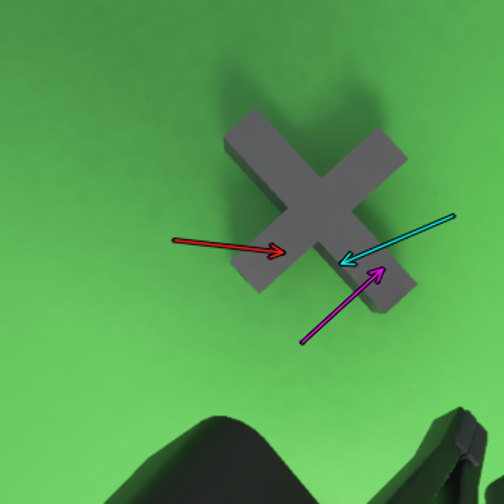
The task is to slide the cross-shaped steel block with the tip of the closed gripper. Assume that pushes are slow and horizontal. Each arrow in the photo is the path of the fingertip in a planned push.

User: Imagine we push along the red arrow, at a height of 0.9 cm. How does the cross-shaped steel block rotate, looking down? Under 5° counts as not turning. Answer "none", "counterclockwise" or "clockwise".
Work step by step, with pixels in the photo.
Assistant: The push goes from [174, 240] to [282, 252].
In the photo, it goes mostly right.
The center of mass is at [316, 213].
The push's line passes below the center of mass.
Pushing right, below the center of mass, turns it counterclockwise.
Answer: counterclockwise
